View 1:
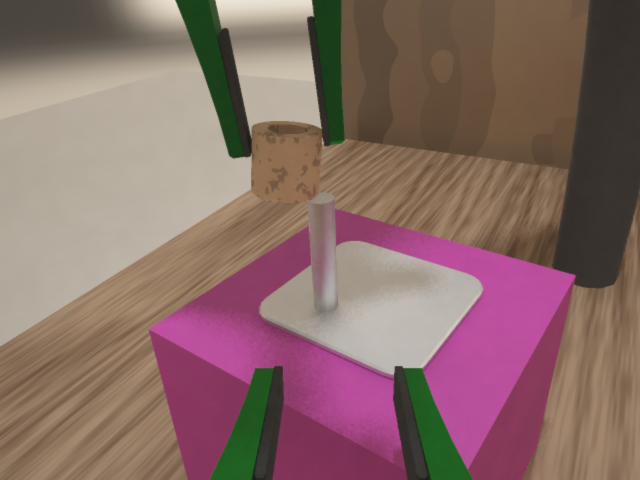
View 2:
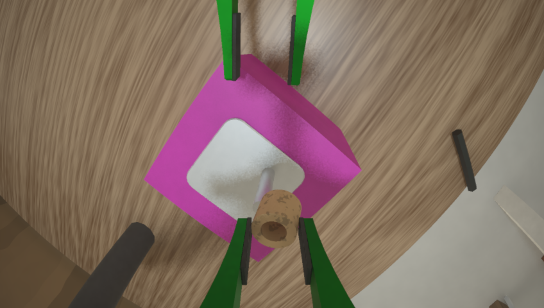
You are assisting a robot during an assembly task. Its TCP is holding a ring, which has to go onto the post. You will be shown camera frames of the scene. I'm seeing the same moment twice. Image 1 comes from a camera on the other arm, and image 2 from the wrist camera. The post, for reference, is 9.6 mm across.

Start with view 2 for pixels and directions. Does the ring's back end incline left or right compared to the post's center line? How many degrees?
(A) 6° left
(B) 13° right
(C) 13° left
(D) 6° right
A
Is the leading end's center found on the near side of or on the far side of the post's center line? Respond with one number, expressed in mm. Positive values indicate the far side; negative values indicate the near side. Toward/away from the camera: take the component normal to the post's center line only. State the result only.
-7.1
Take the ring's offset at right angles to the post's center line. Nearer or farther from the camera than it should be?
nearer
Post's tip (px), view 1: [320, 198]
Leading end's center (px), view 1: [285, 191]
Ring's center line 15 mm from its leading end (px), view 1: [286, 147]
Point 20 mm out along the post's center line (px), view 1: [318, 143]
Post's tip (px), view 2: [260, 208]
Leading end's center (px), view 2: [280, 206]
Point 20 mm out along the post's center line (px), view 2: [256, 228]
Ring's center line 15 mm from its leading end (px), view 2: [275, 223]
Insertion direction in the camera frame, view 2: [0.08, -0.37, 0.93]
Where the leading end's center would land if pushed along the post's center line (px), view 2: [281, 201]
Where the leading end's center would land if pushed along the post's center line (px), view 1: [286, 206]
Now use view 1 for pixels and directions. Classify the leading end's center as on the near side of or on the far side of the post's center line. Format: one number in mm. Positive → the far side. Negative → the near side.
-5.4
